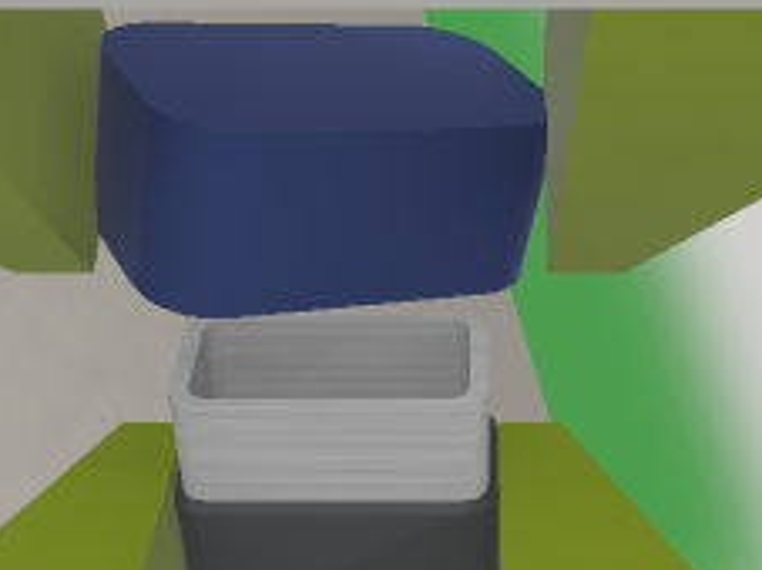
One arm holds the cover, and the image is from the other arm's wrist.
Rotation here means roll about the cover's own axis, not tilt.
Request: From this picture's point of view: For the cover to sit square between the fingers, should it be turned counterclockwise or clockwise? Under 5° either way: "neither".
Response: Clockwise
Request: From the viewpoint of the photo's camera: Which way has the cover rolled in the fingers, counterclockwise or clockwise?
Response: Counterclockwise
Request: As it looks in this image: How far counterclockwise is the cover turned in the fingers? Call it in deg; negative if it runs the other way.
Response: 29
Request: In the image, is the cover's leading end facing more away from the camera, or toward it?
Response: Away
